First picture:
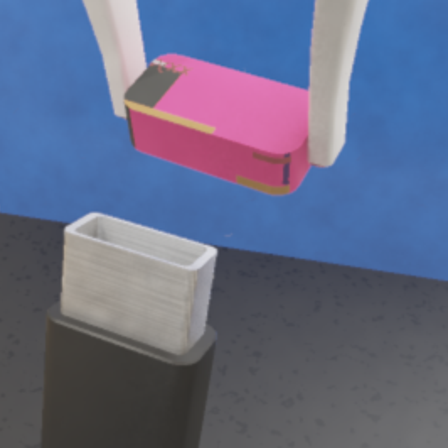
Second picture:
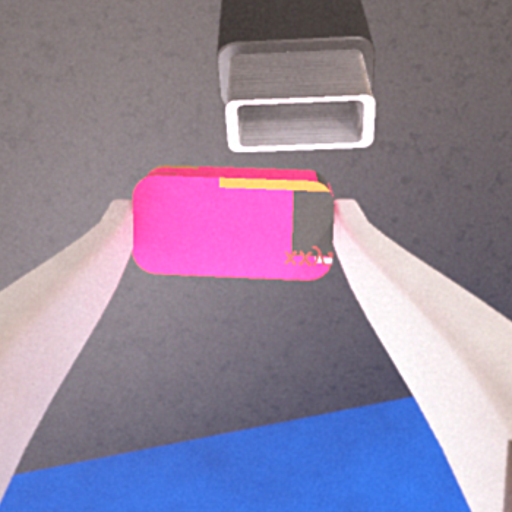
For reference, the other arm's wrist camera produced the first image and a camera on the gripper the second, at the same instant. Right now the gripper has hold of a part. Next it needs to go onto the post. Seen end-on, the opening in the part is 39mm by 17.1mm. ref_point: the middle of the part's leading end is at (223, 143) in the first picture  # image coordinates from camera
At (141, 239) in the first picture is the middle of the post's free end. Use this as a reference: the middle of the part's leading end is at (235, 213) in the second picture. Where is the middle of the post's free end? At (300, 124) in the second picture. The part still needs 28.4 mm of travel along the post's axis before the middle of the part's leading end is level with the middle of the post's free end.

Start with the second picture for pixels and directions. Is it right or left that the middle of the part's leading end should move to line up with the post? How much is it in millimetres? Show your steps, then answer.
Leading end at (235, 213), post at (300, 124)
Gap along the axis ≈ 28.4 mm
Pushed straight on, it lands at (237, 142)
Its miss has a component of 62.8 px left
Scale that way ≈ 3.8 px/mm
Offset = 62.8 / 3.8 = 16.5 mm
=> Right, 16.5 mm
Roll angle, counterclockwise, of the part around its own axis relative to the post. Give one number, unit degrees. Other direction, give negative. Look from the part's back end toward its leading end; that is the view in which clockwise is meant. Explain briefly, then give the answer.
Across its leading end, its midline runs from (143, 209) to (329, 216)
Matched to the post, that would run from (143, 215) to (329, 210)
So it's rolled about 4° clockwise
=> -4
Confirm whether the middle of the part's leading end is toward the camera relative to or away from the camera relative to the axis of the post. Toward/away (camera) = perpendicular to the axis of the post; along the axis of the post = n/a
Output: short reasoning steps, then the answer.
The second picture: leading end at (235, 213), post at (300, 124)
The first picture: leading end at (223, 143), post at (141, 239)
Let g be the gap along the axis, d the offset away from the second picture's camera, and s the offset to the right in the second picture
s ≈ -16.5 mm
In the second picture it looks 19.4 mm out along the axis: 0.57 g + 0.82 d + 0.06 s = 19.4
In the first picture it looks 24.9 mm out along the axis: 0.91 g + 0.37 d + 0.18 s = 24.9
Solving: g = 28.6 mm, d = 5.0 mm
=> Away
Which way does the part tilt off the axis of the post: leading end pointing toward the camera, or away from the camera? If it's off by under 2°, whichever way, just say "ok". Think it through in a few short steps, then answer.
If it were straight, the part would be seen about 41° from end-on
It's seen about 14° from end-on
Its back end leans 41 - 14 = 27° toward the camera, so its leading end points away from the camera
=> Away
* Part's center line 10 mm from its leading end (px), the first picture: (222, 110)
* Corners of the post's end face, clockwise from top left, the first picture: (61, 230), (93, 211), (219, 249), (195, 271)
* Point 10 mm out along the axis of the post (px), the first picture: (144, 203)
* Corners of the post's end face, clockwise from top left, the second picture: (226, 101), (374, 95), (371, 145), (230, 151)
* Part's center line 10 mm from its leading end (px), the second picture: (233, 224)
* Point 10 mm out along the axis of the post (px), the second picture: (302, 146)
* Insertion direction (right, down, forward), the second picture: [0.02, -0.57, 0.82]
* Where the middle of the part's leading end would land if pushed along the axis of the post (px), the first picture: (207, 250)
